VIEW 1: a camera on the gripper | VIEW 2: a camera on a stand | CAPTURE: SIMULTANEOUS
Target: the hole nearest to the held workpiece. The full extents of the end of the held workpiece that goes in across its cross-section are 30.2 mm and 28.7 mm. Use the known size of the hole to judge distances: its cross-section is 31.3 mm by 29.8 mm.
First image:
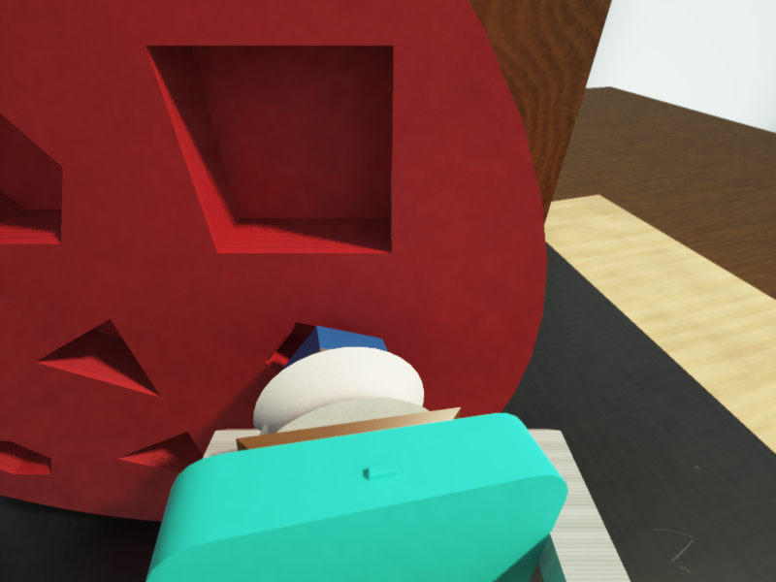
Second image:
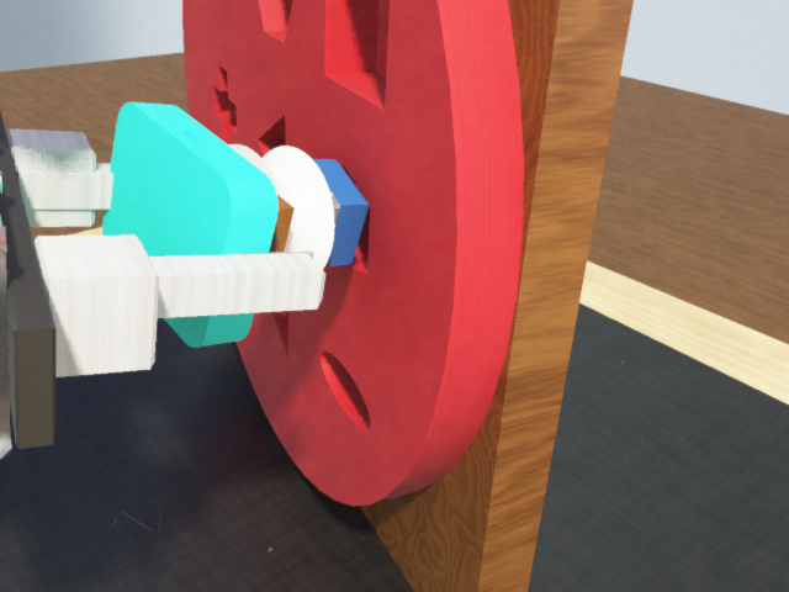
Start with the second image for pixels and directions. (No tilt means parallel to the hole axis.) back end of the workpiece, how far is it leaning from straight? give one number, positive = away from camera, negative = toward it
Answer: -17.8°
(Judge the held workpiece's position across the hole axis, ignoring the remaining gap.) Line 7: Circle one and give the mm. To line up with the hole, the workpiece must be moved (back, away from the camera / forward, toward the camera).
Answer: Back, away from the camera, 6 mm
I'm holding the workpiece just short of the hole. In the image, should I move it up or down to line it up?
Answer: down
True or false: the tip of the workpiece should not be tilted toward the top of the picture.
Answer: False
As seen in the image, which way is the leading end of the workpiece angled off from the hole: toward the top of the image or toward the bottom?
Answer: bottom
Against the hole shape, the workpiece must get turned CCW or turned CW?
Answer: CCW
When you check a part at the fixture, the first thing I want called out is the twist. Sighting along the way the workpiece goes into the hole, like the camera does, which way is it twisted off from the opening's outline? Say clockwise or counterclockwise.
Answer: clockwise
